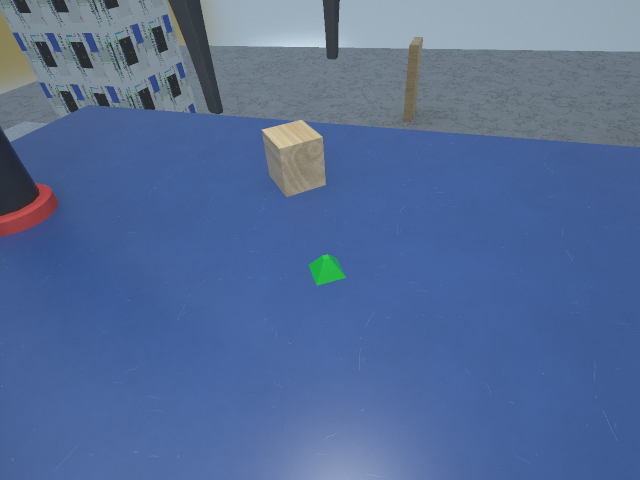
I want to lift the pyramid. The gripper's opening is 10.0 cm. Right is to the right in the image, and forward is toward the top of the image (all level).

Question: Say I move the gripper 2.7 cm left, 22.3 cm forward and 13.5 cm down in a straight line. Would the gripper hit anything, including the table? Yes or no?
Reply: No
